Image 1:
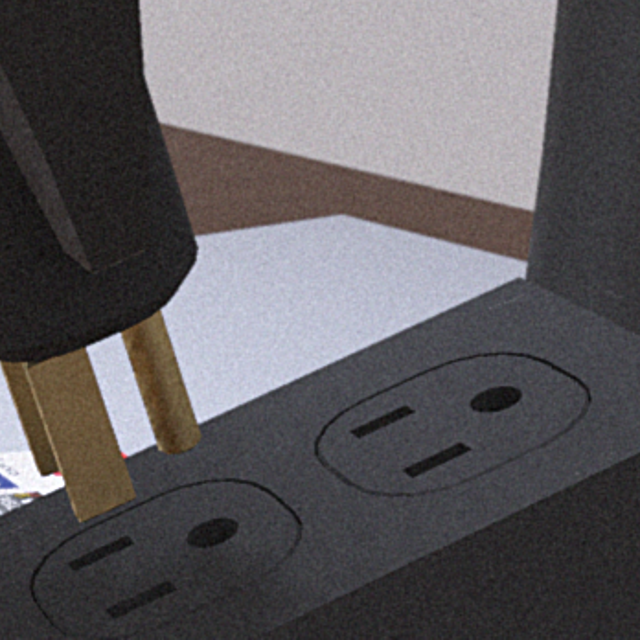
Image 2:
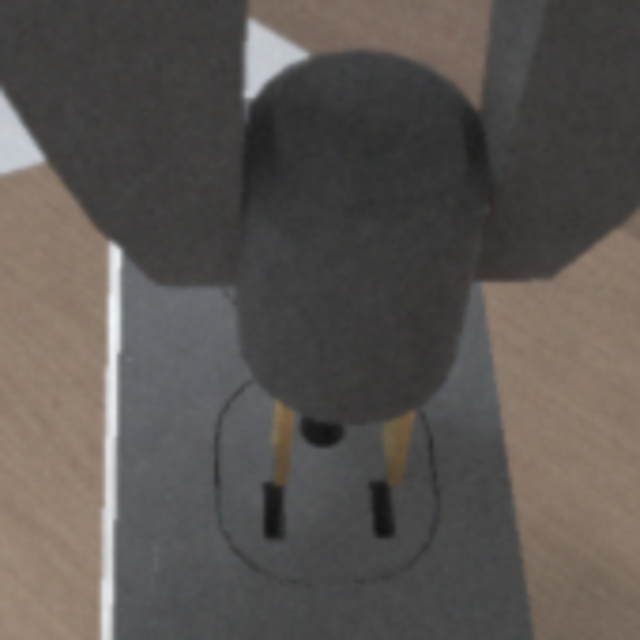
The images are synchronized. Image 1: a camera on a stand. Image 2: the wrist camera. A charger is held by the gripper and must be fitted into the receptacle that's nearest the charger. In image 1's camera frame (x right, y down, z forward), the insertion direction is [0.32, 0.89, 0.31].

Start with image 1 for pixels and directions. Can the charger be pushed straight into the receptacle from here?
Yes. It's lined up and straight, so guide it straight in.
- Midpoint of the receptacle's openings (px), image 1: (163,555)
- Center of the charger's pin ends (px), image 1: (130,467)
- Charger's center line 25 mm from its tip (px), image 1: (59,255)
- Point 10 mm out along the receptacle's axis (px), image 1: (135,475)
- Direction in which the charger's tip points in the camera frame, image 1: [0.31, 0.90, 0.32]
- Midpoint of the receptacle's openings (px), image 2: (325,470)
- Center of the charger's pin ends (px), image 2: (332,422)
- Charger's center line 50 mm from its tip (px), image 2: (368,138)
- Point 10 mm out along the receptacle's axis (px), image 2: (330,426)
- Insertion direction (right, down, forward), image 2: [-0.03, 0.70, 0.71]
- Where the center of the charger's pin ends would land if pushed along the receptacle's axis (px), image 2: (327,472)
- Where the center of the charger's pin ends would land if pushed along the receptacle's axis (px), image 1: (162,557)

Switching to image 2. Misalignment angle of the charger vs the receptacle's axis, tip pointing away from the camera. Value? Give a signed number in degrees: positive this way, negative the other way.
-1
